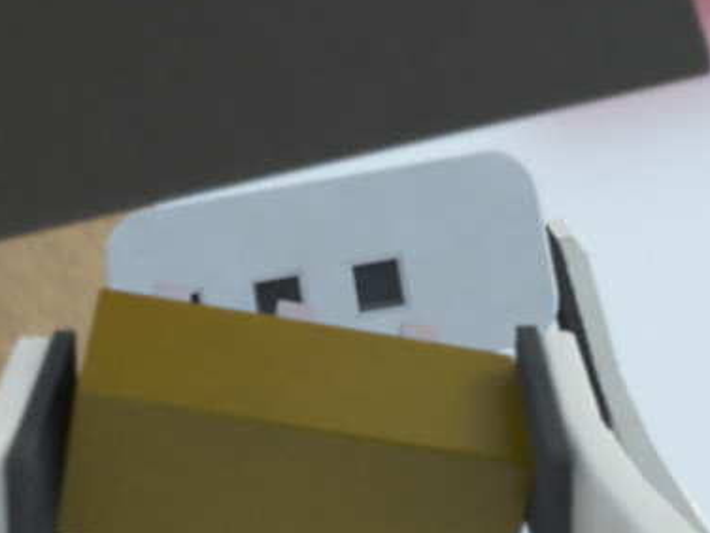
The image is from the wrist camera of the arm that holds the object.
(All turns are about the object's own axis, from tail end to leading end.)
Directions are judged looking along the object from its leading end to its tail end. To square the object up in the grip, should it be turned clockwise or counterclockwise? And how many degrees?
12 degrees clockwise
